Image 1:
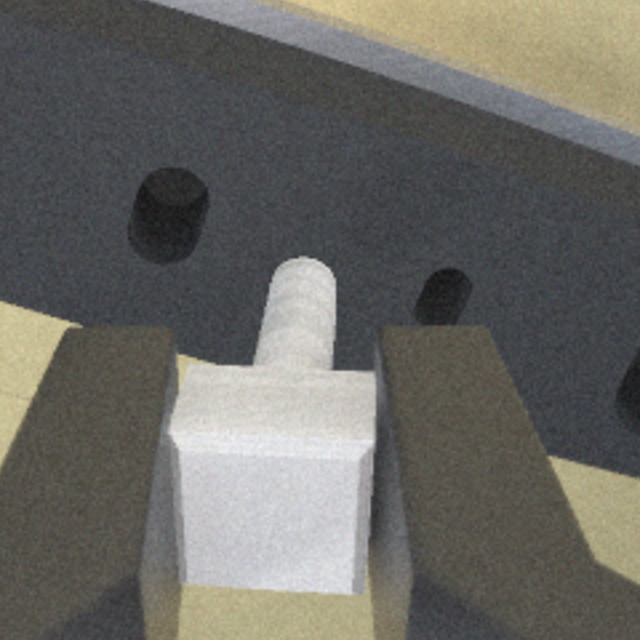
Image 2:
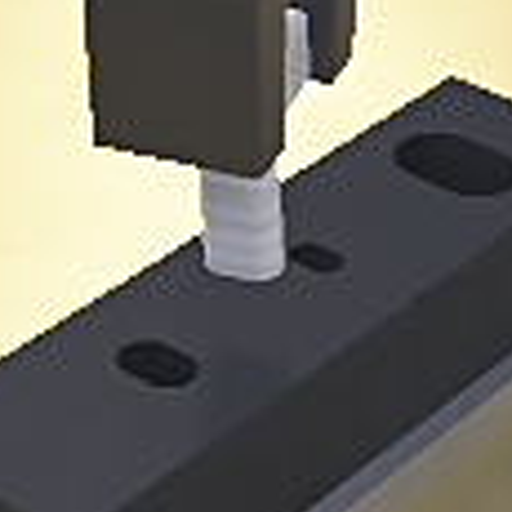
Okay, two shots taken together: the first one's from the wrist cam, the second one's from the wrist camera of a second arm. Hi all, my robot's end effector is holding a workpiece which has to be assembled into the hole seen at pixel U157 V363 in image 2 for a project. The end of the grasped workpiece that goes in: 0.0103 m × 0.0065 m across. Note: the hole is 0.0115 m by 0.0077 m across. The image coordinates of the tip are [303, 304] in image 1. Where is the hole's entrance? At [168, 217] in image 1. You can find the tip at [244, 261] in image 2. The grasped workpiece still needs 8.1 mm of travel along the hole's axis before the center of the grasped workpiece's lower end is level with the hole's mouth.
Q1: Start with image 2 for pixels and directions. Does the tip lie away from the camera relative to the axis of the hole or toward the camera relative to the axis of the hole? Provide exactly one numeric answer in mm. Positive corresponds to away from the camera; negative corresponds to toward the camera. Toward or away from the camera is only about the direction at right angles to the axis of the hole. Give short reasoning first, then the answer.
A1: Image 2: tip at [244, 261], hole at [157, 363]
Image 1: tip at [303, 304], hole at [168, 217]
Let g be the gap along the axis, d the offset away from image 2's camera, and s the offset to the right in image 2
s ≈ 11.1 mm
In image 2 it looks 12.6 mm out along the axis: 0.81 g + 0.59 d - 0.01 s = 12.6
In image 1 it looks 5.6 mm out along the axis: 0.42 g - 0.55 d + 0.73 s = 5.6
Solving: g = 8.0 mm, d = 10.6 mm
=> 10.6
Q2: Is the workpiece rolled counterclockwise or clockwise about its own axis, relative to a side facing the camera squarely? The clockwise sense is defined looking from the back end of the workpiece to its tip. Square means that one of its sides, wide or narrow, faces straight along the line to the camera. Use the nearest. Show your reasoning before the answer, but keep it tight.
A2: Across its tip, its midline runs from [207, 254] to [282, 269]
Square to the camera, that would run from [204, 264] to [285, 258]
So it's rolled about 24° clockwise
=> clockwise
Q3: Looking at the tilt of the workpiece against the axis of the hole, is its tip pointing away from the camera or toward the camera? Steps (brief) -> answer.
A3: If it were straight, the workpiece would be seen about 56° from end-on
It's seen about 52° from end-on
Its back end leans 56 - 52 = 4° toward the camera, so its tip points away from the camera
=> away
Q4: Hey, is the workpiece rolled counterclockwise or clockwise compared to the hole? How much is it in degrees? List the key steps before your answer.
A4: Across its tip, its midline runs from [207, 254] to [282, 269]
Matched to the hole, that would run from [214, 247] to [275, 276]
So it's rolled about 19° counterclockwise
=> counterclockwise, 19°
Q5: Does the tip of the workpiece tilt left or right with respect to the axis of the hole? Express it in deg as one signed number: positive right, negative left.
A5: 3
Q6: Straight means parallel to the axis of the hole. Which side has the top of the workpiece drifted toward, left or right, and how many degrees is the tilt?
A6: Left, 3°
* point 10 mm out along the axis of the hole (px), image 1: [158, 259]
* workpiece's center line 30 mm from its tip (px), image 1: [275, 482]
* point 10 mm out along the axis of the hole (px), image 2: [156, 297]
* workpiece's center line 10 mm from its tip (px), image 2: [240, 198]
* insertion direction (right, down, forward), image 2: [-0.03, 0.84, 0.55]
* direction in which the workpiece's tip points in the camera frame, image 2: [0.03, 0.79, 0.61]
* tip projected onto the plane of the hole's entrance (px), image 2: [244, 313]
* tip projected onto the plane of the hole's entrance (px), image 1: [301, 268]
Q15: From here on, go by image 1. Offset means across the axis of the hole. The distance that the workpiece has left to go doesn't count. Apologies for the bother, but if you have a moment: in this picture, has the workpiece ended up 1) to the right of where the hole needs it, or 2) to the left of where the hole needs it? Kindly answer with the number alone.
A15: 1
